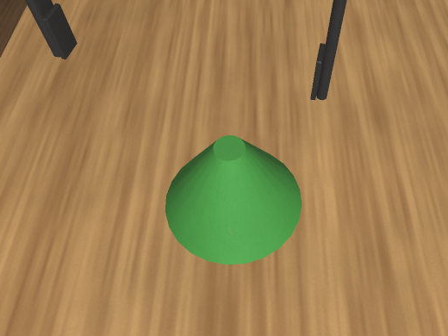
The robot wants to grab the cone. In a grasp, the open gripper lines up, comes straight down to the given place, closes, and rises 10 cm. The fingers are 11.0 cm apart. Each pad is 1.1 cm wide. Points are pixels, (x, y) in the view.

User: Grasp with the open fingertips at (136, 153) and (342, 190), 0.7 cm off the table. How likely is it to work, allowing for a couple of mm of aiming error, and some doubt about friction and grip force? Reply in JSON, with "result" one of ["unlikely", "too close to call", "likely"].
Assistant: {"result": "too close to call"}
